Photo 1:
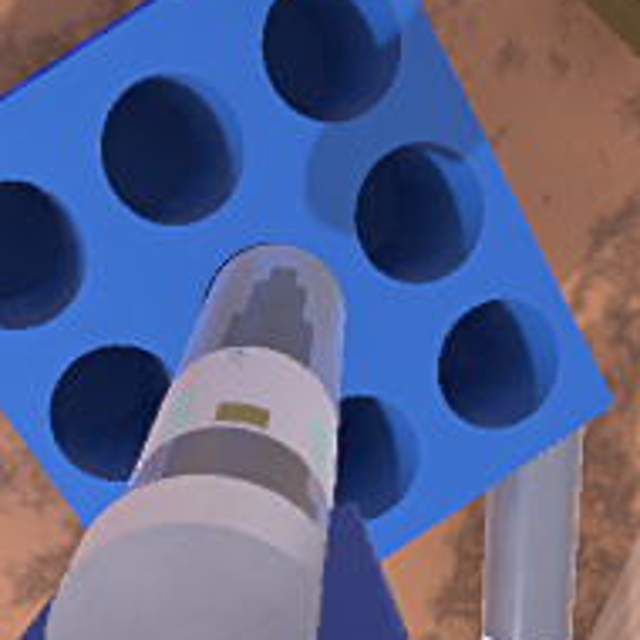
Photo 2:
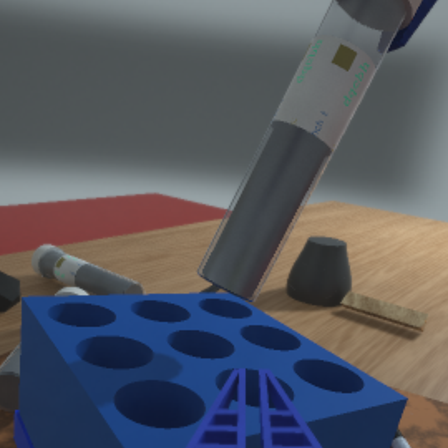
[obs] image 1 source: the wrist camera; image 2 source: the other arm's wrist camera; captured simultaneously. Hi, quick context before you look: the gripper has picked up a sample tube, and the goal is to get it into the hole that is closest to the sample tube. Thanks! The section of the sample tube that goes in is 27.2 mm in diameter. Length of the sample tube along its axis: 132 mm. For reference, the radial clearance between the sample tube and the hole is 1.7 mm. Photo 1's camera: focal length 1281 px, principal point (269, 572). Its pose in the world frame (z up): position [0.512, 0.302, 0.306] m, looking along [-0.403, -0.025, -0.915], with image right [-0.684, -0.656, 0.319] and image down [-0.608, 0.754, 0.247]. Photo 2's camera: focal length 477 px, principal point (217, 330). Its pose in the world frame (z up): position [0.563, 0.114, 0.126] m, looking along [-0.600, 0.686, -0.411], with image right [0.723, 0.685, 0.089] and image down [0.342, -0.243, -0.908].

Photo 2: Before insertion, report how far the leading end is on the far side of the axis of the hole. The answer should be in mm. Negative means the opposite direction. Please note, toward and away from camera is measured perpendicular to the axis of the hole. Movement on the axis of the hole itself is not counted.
-3
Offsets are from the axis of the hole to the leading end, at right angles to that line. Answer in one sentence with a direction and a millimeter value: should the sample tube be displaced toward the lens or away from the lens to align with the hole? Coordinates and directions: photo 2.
It should be displaced 3 mm away from the lens.
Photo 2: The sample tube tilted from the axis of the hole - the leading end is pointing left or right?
left
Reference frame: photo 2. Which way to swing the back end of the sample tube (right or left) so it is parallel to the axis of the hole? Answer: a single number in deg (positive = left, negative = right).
17
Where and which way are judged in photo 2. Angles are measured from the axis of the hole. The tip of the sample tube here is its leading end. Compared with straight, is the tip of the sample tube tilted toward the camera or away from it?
The tip is tilted 11° toward the camera.
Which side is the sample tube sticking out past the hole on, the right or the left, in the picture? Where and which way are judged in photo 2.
right
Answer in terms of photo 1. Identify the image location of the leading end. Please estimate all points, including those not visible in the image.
(276, 311)
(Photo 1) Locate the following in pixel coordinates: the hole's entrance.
(270, 313)
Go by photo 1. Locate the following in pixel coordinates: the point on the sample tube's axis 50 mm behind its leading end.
(256, 397)
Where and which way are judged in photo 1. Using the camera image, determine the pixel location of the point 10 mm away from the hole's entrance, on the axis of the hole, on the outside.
(281, 319)
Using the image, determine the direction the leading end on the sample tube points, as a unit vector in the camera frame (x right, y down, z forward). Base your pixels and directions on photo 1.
[0.07, -0.46, 0.88]
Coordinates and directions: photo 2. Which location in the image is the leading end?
(224, 288)
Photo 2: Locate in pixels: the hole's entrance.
(200, 343)
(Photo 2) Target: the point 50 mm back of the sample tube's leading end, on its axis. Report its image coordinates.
(282, 176)
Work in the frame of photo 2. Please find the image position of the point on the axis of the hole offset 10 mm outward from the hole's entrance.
(204, 322)
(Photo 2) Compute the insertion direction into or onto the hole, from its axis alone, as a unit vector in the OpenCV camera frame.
[-0.17, 0.92, 0.36]
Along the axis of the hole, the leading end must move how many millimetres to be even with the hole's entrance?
28 mm
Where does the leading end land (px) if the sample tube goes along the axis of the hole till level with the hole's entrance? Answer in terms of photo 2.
(213, 348)
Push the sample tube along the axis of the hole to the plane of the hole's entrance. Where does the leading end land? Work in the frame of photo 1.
(245, 296)
